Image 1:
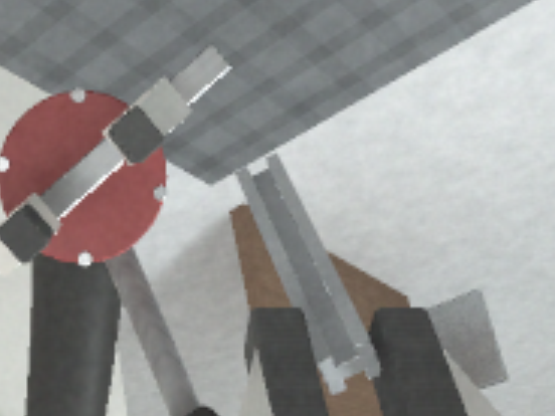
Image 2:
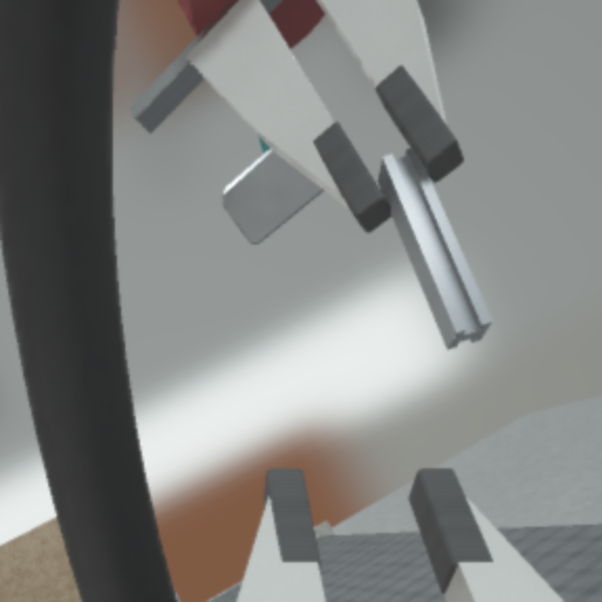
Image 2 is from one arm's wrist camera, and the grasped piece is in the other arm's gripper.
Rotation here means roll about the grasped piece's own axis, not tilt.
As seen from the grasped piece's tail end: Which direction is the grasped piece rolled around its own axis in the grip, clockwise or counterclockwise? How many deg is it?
Counterclockwise, 27°

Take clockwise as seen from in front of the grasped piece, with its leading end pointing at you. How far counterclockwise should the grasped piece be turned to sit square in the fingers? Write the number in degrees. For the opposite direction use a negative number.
27
